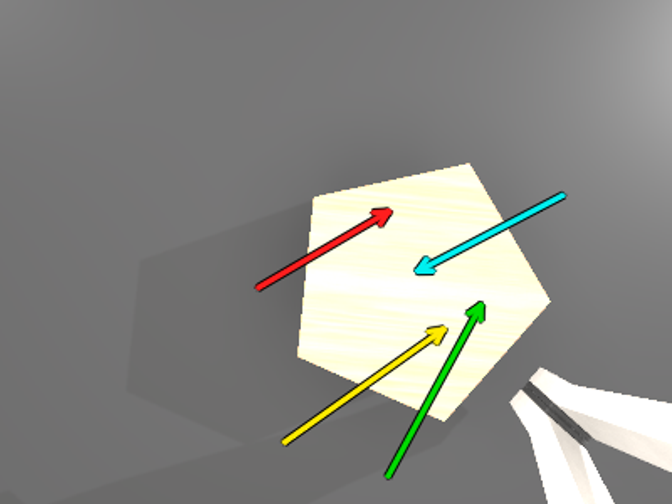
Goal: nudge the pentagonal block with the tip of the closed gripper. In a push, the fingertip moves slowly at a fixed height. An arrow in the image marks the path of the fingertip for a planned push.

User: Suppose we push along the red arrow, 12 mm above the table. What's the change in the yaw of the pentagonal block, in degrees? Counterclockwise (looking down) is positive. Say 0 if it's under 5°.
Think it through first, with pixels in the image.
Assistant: The push goes from (258, 287) to (388, 211).
In the image, it goes mostly right.
The center of mass is at (405, 277). Projected to the push's height, it's at (402, 274).
The push's line passes above the center of mass.
Pushing right, above the center of mass, turns it clockwise.
Answer: -36
